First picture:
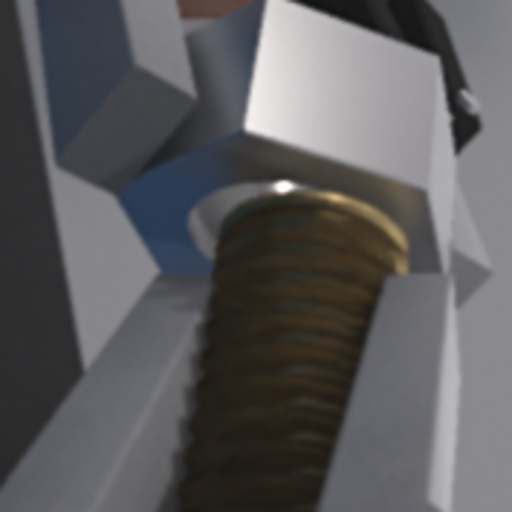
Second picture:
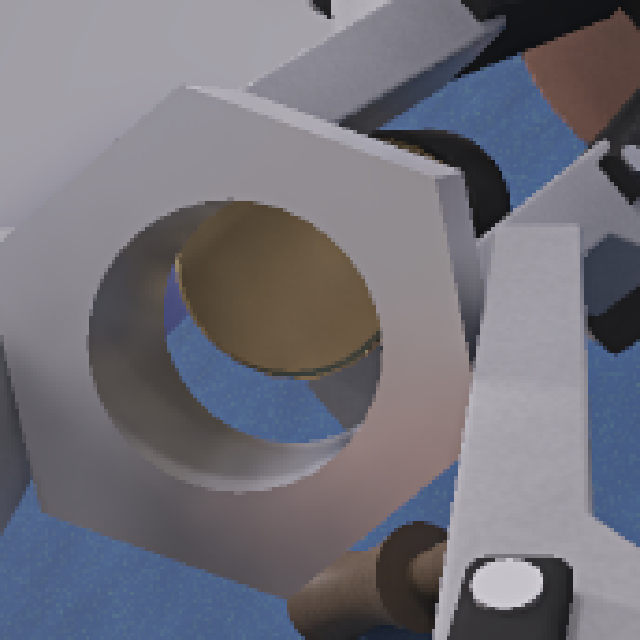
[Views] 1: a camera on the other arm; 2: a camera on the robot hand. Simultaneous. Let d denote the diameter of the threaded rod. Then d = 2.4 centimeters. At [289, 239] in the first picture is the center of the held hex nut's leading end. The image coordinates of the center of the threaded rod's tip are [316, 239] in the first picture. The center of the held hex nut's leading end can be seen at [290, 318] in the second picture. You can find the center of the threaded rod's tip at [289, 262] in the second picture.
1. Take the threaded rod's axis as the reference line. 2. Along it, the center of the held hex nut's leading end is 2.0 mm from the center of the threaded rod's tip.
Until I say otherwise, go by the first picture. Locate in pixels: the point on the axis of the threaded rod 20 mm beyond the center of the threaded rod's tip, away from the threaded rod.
[332, 112]
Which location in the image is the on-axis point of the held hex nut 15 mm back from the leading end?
[302, 144]
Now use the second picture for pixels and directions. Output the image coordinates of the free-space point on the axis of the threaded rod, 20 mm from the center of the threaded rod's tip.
[235, 282]
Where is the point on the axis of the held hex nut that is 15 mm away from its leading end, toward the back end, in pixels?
[251, 339]
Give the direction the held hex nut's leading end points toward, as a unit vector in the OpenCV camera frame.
[0.01, -0.12, 0.99]
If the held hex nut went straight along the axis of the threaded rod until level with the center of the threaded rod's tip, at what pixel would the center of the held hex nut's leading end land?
[295, 315]
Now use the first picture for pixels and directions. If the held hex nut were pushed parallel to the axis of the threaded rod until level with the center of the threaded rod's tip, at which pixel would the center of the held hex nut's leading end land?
[287, 252]
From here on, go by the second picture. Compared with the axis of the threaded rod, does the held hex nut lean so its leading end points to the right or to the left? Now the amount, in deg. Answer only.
0°
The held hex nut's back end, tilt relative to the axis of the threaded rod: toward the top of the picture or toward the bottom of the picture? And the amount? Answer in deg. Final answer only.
0°
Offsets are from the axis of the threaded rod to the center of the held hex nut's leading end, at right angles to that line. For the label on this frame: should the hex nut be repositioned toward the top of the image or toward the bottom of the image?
Top
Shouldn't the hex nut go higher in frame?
Yes
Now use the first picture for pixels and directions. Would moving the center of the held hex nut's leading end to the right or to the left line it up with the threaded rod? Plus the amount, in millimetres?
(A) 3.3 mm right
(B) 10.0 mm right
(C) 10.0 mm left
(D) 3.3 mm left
A
